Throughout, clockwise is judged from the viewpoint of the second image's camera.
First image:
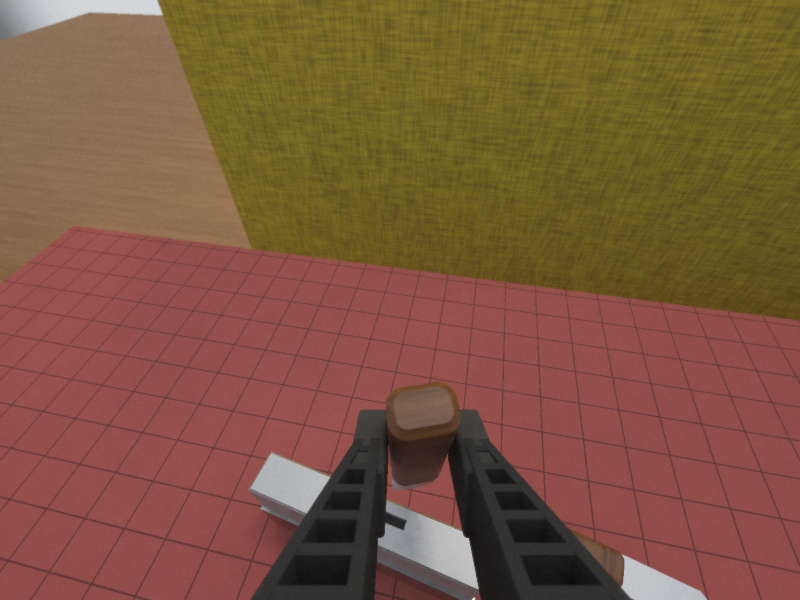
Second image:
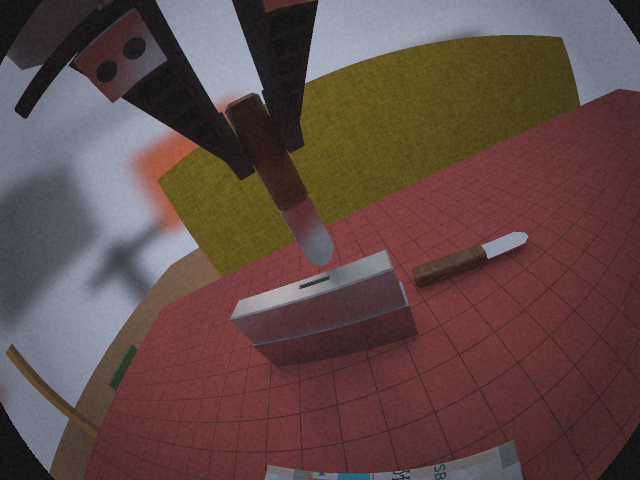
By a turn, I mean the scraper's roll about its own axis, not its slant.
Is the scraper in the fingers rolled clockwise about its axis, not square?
no
